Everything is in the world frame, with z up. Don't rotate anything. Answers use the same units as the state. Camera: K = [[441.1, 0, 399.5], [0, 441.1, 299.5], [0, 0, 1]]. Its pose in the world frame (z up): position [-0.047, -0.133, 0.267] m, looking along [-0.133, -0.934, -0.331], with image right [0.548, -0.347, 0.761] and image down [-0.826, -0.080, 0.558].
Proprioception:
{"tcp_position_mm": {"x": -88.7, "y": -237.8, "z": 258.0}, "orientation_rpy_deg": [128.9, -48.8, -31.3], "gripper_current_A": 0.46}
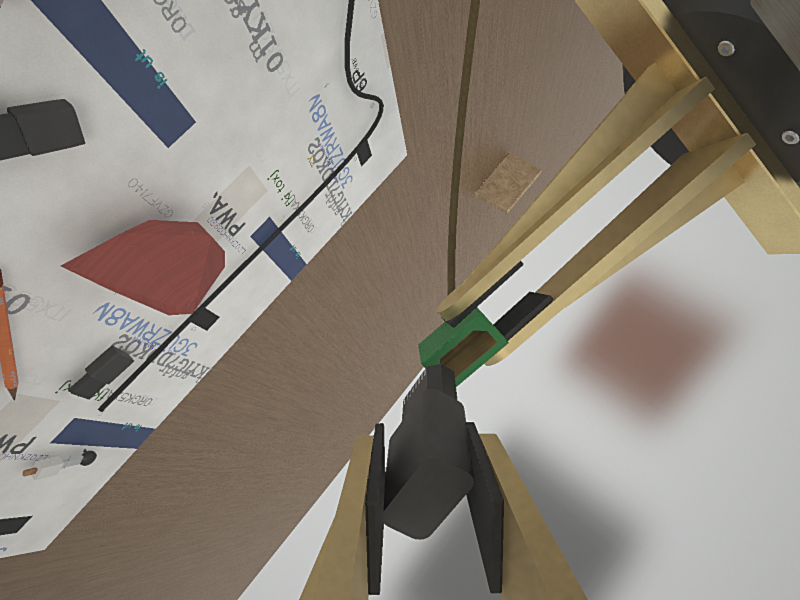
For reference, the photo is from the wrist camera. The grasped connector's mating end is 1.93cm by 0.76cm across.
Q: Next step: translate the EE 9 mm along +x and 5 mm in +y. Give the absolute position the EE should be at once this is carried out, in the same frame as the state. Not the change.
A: {"x": -79.7, "y": -232.8, "z": 258.0}

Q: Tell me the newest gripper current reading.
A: 0.46 A

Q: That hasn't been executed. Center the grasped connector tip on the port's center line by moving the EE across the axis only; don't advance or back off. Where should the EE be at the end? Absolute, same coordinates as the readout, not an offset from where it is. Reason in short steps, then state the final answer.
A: Now at {"x": -88.7, "y": -237.8, "z": 258.0}
Move by {"x": 14.1, "y": -2.4, "z": 5.4}
x: -88.7 + 14.1 = -74.6
y: -237.8 - 2.4 = -240.2
z: 258.0 + 5.4 = 263.4
Answer: {"x": -74.6, "y": -240.2, "z": 263.4}
